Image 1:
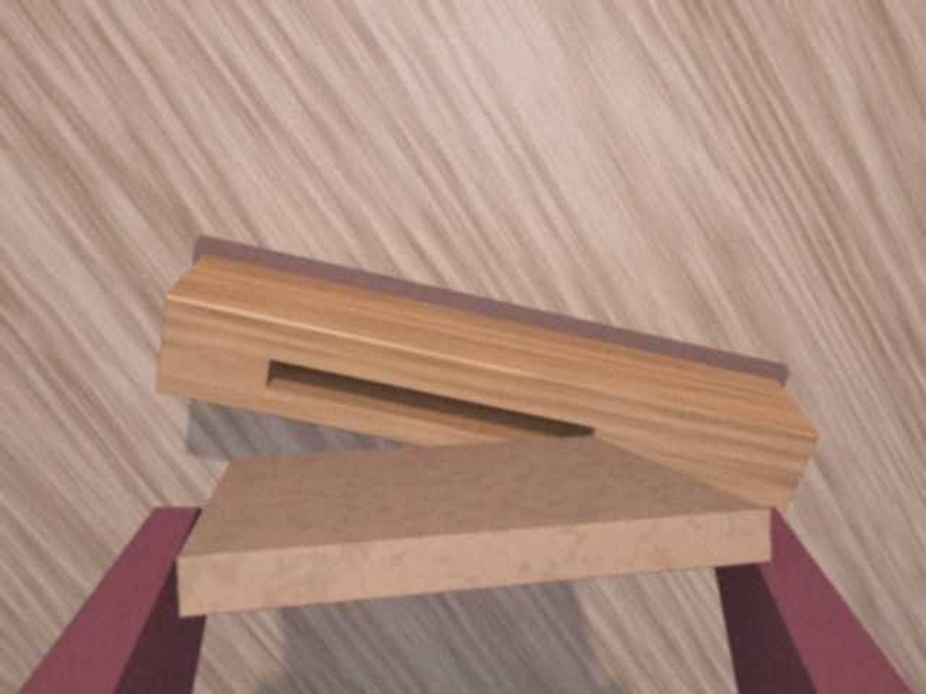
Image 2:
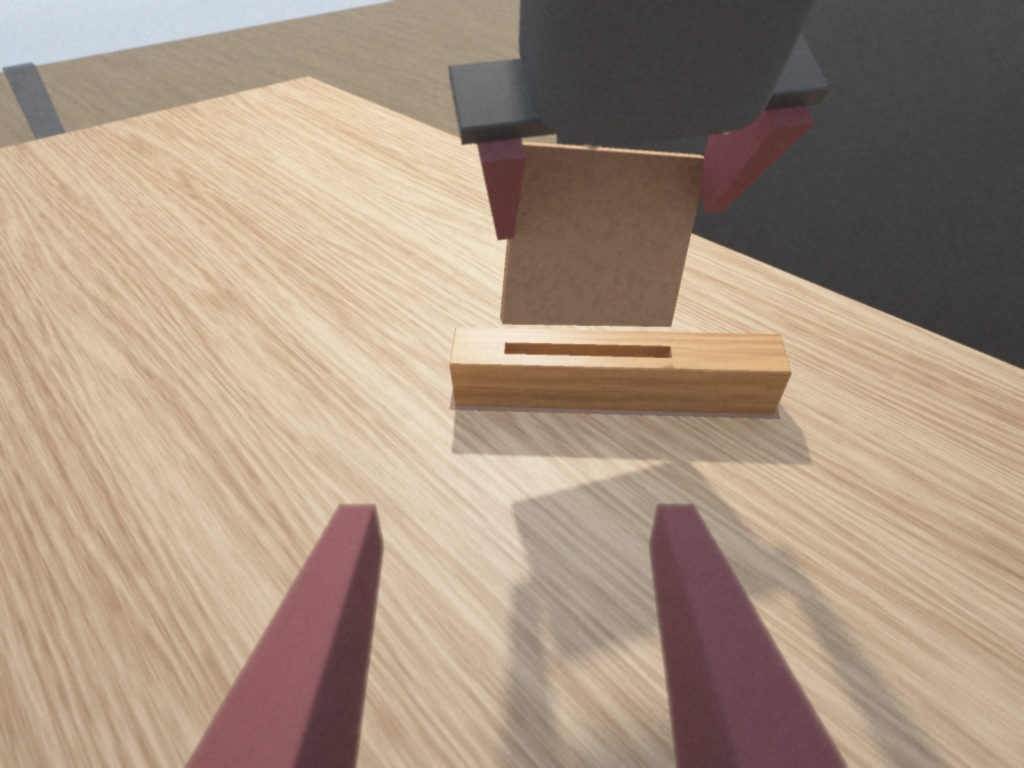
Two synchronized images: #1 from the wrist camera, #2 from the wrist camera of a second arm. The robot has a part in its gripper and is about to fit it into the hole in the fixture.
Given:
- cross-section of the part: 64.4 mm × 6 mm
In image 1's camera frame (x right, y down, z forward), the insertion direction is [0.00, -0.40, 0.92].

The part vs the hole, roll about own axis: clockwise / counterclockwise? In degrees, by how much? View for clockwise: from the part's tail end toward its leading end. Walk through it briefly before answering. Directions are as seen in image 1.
Across its leading end, its midline runs from (233, 475) to (592, 451)
Matched to the hole, that would run from (236, 432) to (589, 491)
So it's rolled about 13° counterclockwise
Answer: Counterclockwise, 13°
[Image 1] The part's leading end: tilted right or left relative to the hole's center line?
Left
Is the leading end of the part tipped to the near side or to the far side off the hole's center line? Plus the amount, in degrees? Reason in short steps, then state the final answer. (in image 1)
Leading end at (420, 463)
50 mm back along its center line: (474, 534)
If it were straight, that would be at (400, 674)
The difference has a component of 122.1 px to the near side
At about 6.57 px/mm, that's 122.1 / 6.57 = 18.6 mm
Its tail end leans asin(18.6 / 50) = 22° that way, so its leading end points to the far side
Answer: Far side, 22°
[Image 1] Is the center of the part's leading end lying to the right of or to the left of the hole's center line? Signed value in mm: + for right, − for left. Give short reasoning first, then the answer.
Leading end at (420, 463), hole at (432, 408)
Gap along the axis ≈ 17.0 mm
Pushed straight in, it lands at (424, 418)
Its miss has a component of 7.3 px left
Scale that way ≈ 5.11 px/mm
Offset = 7.3 / 5.11 = 1.4 mm
Answer: -1.4
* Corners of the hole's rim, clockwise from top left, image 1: (269, 358), (596, 427), (586, 455), (265, 388)
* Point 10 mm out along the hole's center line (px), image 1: (430, 433)
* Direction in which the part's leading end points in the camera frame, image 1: [-0.18, -0.04, 0.98]
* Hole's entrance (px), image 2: (587, 350)
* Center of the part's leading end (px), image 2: (587, 323)
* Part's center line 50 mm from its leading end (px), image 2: (608, 184)
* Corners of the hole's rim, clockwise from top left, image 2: (504, 342), (670, 345), (672, 358), (503, 354)
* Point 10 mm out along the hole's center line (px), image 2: (588, 331)
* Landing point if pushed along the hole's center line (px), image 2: (584, 354)
